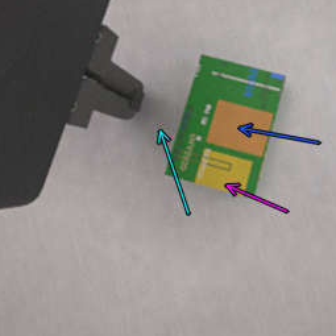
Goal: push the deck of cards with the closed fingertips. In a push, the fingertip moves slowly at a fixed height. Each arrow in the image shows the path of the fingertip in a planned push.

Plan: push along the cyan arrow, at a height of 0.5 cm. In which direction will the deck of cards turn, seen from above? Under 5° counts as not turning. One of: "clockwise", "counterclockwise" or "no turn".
clockwise

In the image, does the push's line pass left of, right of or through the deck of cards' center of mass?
Left of it

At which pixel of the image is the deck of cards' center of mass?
(227, 125)

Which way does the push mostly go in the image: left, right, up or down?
up

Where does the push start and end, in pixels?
From (188, 213) to (160, 131)
